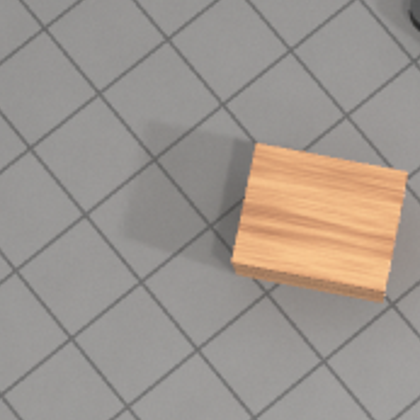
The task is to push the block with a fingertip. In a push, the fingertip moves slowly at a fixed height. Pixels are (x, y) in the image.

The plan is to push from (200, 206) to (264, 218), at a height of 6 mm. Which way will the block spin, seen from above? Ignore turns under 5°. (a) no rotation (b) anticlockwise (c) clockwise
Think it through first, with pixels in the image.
In the image, it goes mostly right.
The center of mass is at (320, 224). Projected to the push's height, it's at (321, 228).
The push's line passes through the center of mass.
Pushing right, through the center of mass, slides it with almost no turn.
Answer: a
